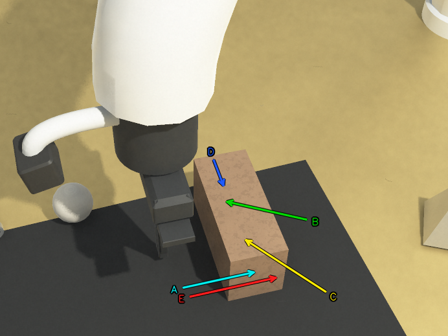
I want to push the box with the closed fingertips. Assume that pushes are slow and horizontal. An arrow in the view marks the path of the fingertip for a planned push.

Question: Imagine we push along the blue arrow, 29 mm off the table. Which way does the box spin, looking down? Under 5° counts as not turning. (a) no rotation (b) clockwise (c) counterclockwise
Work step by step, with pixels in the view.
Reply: The push goes from [213, 160] to [223, 185].
In the view, it goes mostly down.
The center of mass is at [237, 222].
The push's line passes through the center of mass.
Pushing down, through the center of mass, slides it with almost no turn.
Answer: a
